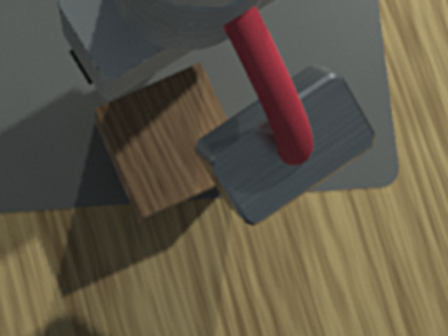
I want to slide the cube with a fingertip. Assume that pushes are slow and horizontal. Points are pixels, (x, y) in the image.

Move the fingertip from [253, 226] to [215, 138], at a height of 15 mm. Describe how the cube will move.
It slides, and turns counterclockwise by about 25° (seen from above).
